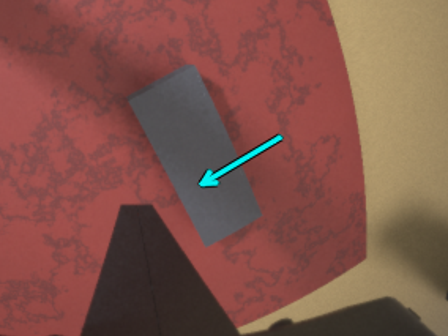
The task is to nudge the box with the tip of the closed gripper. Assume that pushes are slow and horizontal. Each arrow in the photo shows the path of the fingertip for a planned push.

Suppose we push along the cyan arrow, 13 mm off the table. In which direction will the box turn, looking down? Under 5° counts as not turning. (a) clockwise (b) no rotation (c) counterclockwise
a
